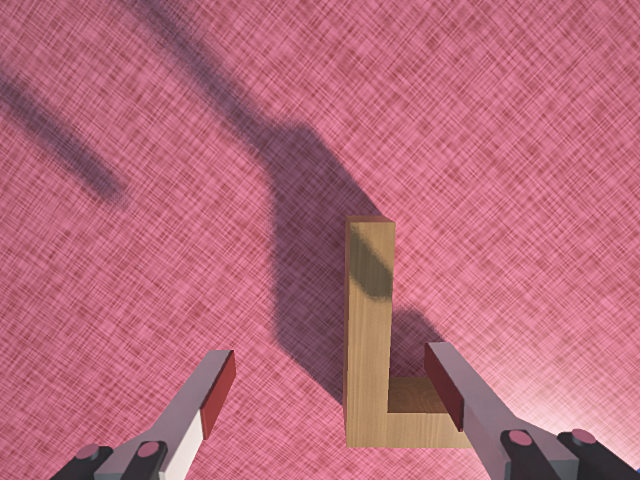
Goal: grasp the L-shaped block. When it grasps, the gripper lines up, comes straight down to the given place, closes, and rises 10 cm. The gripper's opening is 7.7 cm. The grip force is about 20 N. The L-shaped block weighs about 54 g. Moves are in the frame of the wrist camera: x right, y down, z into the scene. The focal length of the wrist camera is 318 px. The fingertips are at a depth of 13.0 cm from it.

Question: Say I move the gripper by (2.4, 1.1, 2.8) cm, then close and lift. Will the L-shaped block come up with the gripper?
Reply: Yes.

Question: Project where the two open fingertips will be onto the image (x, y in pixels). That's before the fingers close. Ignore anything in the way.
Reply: (299, 363) and (454, 358)

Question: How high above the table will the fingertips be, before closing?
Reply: 1.7 cm
